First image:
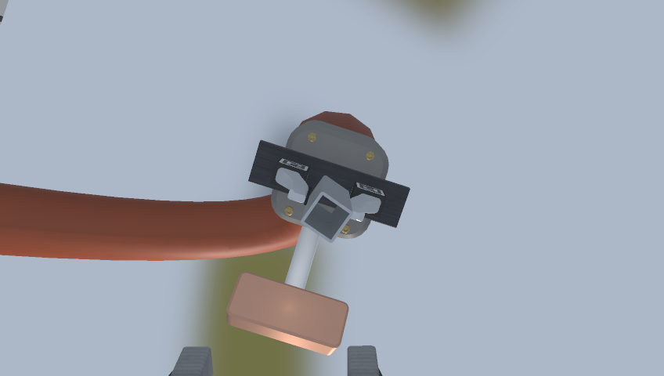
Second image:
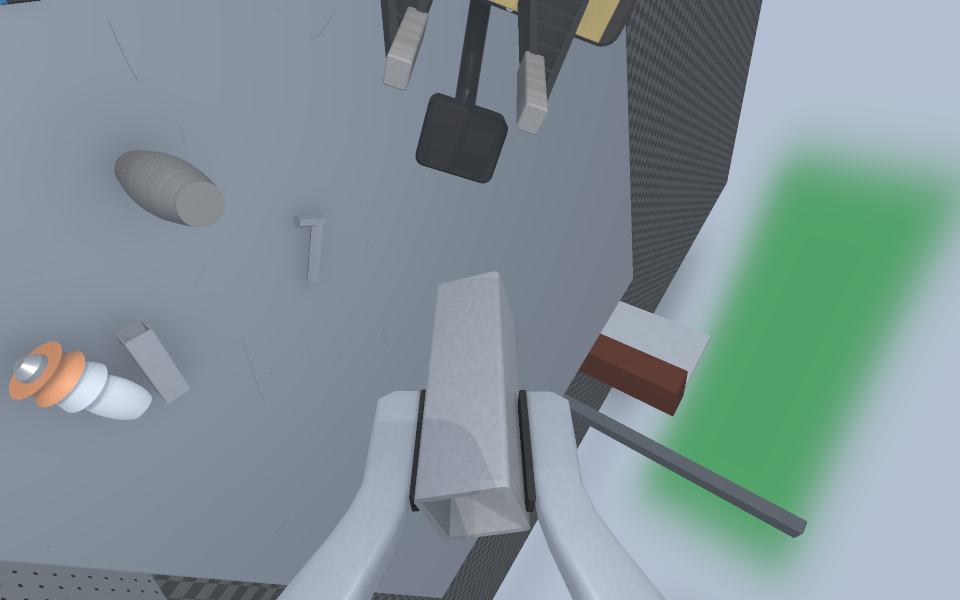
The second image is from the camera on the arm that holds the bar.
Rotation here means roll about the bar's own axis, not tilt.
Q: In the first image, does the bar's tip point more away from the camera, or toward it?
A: Toward

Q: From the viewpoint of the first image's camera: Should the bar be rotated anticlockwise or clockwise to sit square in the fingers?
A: Anticlockwise

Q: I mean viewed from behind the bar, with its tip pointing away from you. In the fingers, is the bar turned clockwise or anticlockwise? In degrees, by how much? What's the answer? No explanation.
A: Anticlockwise, 17.1 degrees

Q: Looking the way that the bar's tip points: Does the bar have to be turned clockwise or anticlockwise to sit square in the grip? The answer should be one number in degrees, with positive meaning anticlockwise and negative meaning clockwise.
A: -17.1
